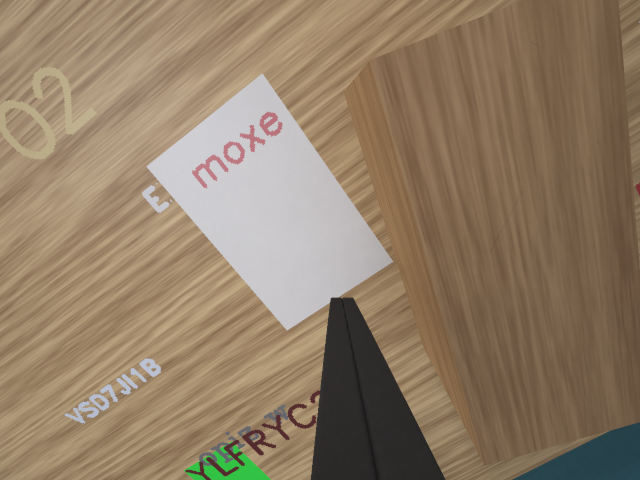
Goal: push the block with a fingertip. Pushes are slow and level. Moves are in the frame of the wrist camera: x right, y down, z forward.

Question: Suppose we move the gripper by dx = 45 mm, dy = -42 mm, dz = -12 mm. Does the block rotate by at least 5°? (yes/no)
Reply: yes
